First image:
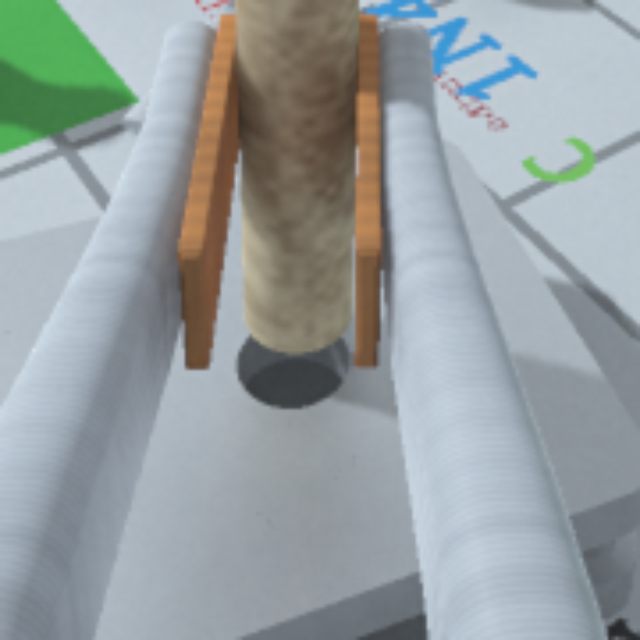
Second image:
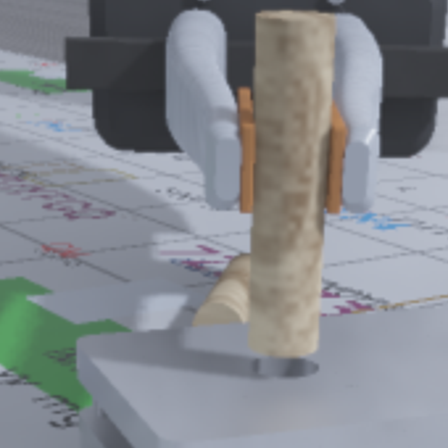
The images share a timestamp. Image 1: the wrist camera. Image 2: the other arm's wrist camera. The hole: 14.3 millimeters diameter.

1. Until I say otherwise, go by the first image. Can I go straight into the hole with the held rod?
Not yet. Move the held rod 1 mm left and 3 mm toward the camera. Then push it straight in.
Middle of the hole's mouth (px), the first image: (293, 361)
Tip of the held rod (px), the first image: (298, 311)
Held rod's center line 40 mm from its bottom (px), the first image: (297, 49)
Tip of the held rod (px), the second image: (282, 345)
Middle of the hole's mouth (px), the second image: (283, 366)
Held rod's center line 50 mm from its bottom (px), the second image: (294, 65)
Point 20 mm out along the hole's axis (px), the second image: (288, 264)
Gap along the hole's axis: 5 mm
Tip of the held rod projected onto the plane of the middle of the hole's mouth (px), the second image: (281, 371)
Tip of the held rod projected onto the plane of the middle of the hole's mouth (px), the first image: (299, 340)

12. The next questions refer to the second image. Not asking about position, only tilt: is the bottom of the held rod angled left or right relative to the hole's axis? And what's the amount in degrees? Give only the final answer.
0 degrees

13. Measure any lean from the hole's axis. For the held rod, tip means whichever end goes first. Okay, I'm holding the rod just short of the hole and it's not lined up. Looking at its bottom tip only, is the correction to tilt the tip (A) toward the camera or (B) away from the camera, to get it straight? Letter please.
A

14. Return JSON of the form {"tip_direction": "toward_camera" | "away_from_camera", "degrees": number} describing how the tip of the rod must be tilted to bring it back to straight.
{"tip_direction": "toward_camera", "degrees": 2}
